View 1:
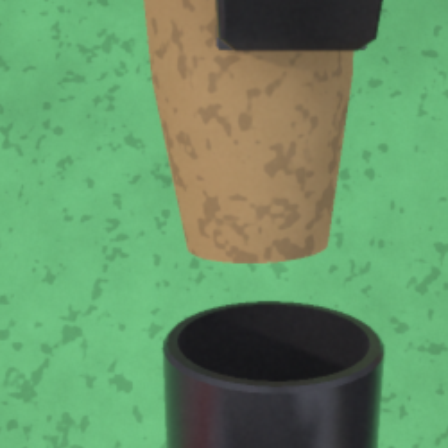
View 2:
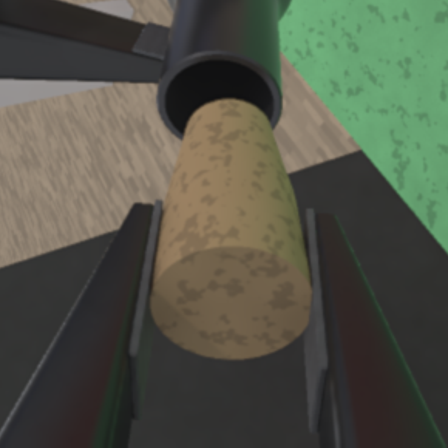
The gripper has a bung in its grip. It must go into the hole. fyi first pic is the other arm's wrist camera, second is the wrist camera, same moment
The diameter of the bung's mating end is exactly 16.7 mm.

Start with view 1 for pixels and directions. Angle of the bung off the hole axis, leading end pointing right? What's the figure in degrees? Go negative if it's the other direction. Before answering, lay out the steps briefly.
Leading end at (257, 244)
10 mm back along its center line: (254, 130)
If it were straight, that would be at (258, 131)
The difference has a component of 4.7 px left
At about 11.74 px/mm, that's 4.7 / 11.74 = 0.4 mm
Its rear end leans asin(0.4 / 10) = 2° that way, so its leading end points right
So: +2
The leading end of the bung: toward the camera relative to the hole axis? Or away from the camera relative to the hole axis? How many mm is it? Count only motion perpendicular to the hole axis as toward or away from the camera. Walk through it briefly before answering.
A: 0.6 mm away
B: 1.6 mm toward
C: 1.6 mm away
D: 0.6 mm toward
View 1: leading end at (257, 244), hole at (273, 338)
View 2: leading end at (228, 134), hole at (219, 105)
Let g be the gap along the axis, d the offset away from view 1's camera, and s the offset to the right in view 1
s ≈ -1.5 mm
In view 1 it looks 8.4 mm out along the axis: 0.92 g + 0.4 d = 8.4
In view 2 it looks 1.8 mm across the axis (right is positive): 1.0 d - 0.1 s = 1.8
Solving: g = 8.4 mm, d = 1.6 mm
So: C
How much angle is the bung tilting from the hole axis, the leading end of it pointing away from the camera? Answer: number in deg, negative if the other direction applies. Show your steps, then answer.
If it were straight, the bung would be seen about 73° from end-on
It's seen about 76° from end-on
Its rear end leans 76 - 73 = 3° away from the camera, so its leading end points toward the camera
So: -3
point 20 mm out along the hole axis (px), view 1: (277, 115)
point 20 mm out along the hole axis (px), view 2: (211, 200)
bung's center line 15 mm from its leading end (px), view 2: (230, 210)
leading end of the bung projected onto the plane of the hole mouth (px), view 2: (230, 99)
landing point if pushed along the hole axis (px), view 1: (256, 331)
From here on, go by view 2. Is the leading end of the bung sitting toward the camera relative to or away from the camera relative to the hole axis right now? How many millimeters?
1.3 mm toward
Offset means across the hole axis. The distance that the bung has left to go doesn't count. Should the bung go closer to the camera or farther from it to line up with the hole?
Farther
